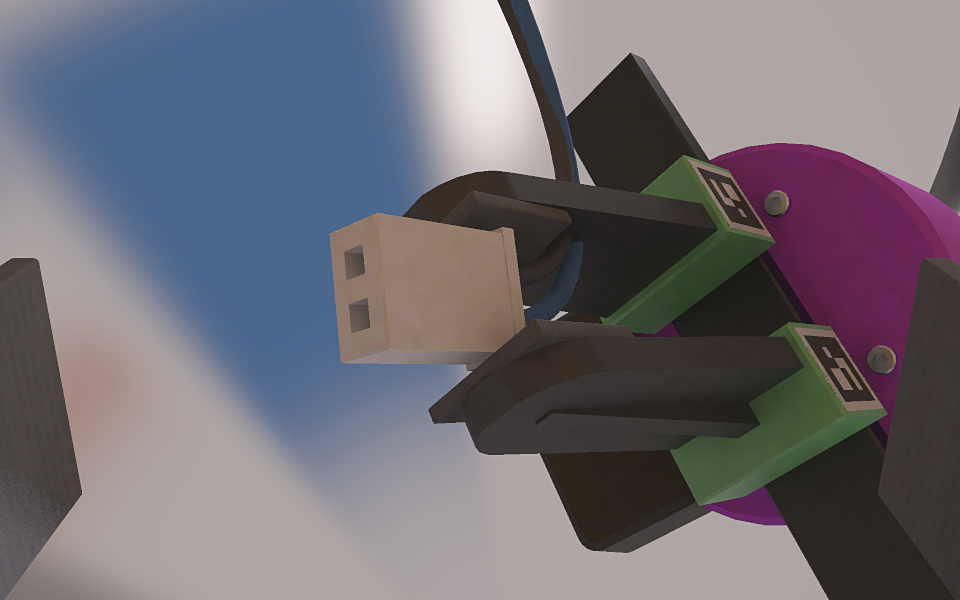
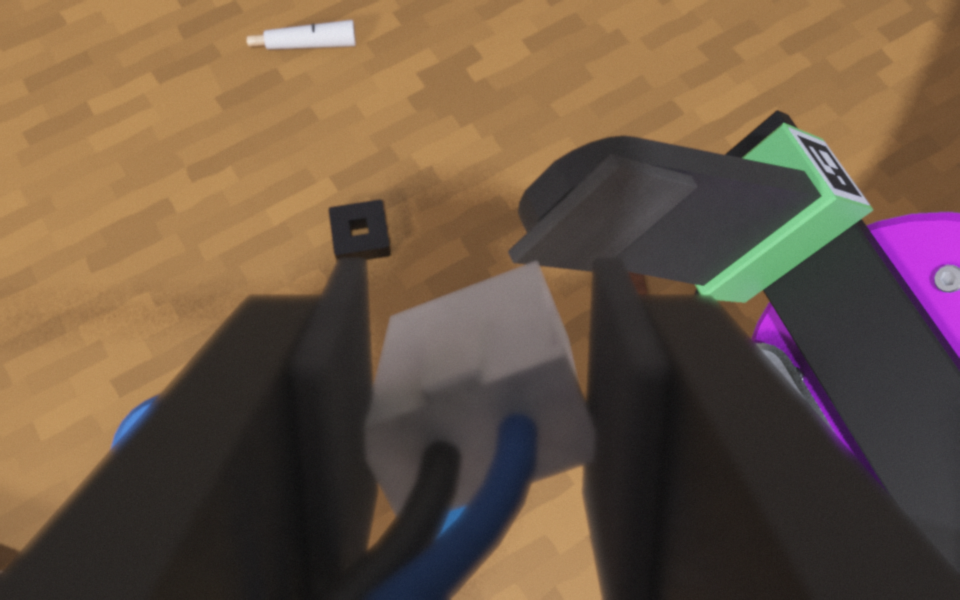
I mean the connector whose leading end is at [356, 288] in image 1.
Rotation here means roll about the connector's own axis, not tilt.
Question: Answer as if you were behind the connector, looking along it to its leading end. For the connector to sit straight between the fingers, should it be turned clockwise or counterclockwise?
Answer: Clockwise
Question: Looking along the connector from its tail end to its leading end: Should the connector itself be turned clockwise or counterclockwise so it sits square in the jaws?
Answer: Clockwise
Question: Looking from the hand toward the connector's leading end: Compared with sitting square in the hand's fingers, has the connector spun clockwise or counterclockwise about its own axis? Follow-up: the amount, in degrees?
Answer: Counterclockwise, 22 degrees
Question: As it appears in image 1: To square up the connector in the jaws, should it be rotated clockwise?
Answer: No
